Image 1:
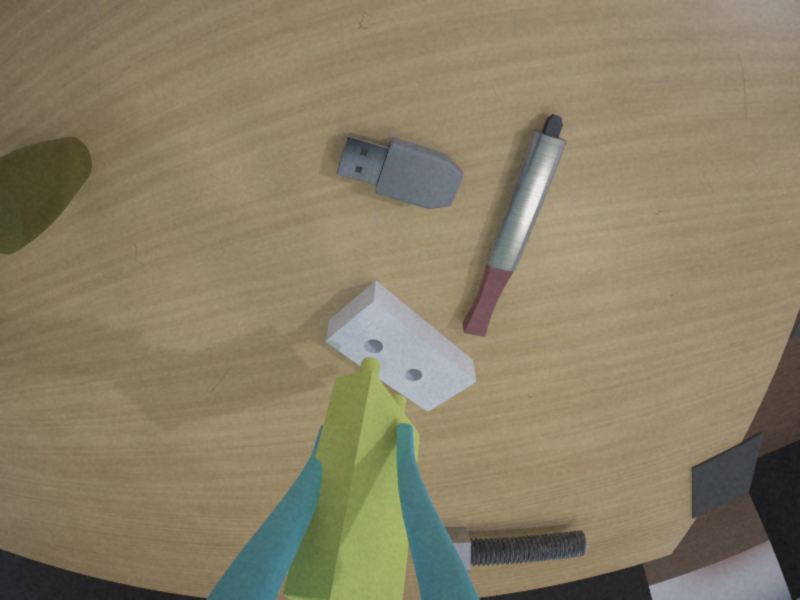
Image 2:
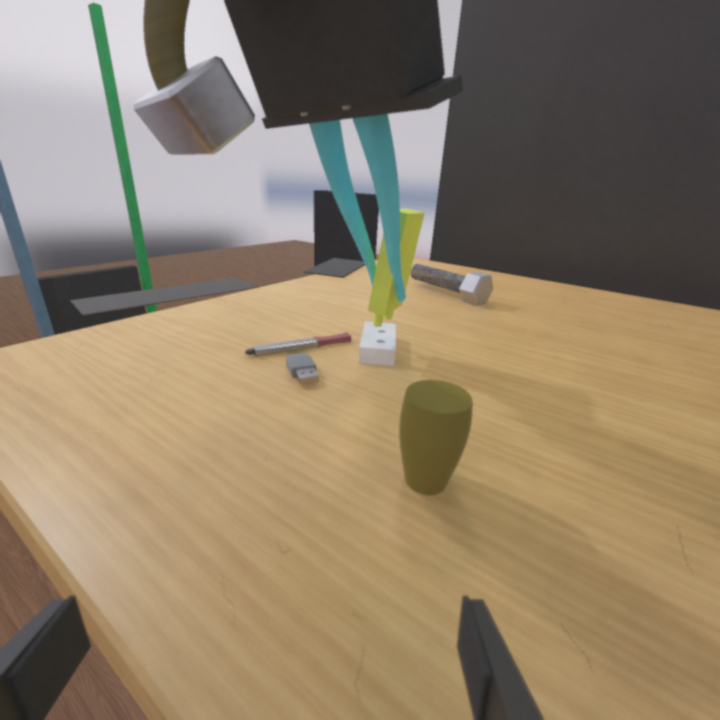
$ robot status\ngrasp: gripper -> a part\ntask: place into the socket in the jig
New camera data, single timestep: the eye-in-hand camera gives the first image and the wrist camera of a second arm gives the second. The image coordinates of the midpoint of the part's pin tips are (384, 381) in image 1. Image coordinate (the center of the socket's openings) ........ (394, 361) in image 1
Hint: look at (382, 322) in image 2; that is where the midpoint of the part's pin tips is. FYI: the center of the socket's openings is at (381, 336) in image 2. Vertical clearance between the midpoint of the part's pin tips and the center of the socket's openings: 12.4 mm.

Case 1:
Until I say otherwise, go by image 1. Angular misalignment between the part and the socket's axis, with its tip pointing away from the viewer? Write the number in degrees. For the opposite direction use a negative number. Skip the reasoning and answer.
-5

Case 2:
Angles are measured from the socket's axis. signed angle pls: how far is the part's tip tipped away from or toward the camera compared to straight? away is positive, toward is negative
-5°

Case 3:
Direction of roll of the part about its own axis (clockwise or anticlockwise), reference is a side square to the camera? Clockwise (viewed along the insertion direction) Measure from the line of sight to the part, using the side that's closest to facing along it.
Anticlockwise

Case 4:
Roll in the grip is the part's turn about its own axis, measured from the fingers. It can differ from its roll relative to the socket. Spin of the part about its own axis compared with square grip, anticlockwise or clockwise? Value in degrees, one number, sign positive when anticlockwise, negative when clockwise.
+23

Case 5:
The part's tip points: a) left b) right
b

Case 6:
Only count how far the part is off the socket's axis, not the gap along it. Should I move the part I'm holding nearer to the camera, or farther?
I should move it farther.

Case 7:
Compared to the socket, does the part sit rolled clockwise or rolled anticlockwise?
Clockwise

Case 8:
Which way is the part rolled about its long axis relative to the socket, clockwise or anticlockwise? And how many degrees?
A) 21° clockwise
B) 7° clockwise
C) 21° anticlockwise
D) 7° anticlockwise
A
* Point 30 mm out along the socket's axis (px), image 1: (392, 428)
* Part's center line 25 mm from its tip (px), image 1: (374, 446)
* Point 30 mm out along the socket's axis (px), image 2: (384, 296)
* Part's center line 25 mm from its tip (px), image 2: (390, 288)
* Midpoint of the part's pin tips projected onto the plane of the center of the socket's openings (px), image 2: (381, 338)
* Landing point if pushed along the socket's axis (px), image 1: (385, 355)

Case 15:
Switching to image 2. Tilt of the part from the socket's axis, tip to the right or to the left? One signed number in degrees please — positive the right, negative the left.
-8

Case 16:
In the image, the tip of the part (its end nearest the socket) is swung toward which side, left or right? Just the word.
left
